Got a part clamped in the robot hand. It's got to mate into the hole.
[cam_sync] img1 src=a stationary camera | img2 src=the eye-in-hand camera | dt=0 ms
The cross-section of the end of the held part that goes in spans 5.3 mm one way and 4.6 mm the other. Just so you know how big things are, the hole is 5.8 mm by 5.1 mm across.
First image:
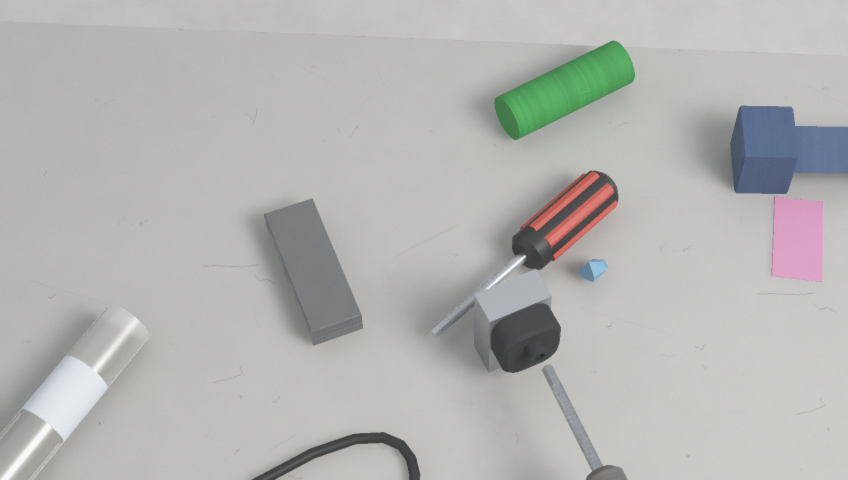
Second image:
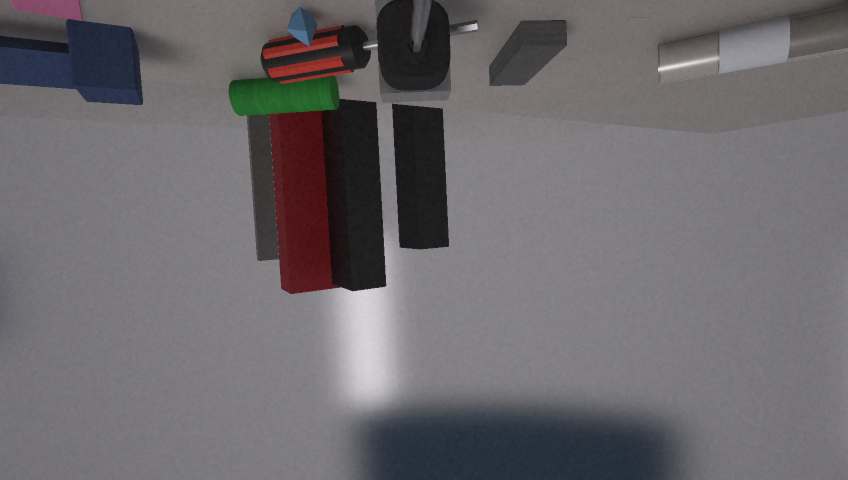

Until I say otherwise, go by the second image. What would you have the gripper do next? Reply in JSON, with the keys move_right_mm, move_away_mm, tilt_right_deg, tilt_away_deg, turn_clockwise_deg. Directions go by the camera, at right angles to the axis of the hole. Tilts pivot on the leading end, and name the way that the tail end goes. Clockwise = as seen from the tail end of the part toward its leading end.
{"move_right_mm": -0.4, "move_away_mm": 2.8, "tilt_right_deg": -3, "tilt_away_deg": 0, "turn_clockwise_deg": 0}
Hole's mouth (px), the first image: (539, 357)
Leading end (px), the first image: (546, 367)
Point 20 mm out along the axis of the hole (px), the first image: (560, 393)
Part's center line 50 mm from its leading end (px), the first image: (595, 463)
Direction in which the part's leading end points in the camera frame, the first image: [-0.37, -0.78, 0.50]
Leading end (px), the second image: (416, 45)
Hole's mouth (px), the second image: (415, 45)
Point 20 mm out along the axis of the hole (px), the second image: (415, 22)
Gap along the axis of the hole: 7 mm
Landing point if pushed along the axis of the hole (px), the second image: (415, 52)
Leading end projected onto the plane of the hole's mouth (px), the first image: (539, 354)
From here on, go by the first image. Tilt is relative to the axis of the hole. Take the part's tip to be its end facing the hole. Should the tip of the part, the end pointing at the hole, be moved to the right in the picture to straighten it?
No
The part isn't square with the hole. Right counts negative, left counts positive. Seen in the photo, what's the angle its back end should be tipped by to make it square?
-2.7°
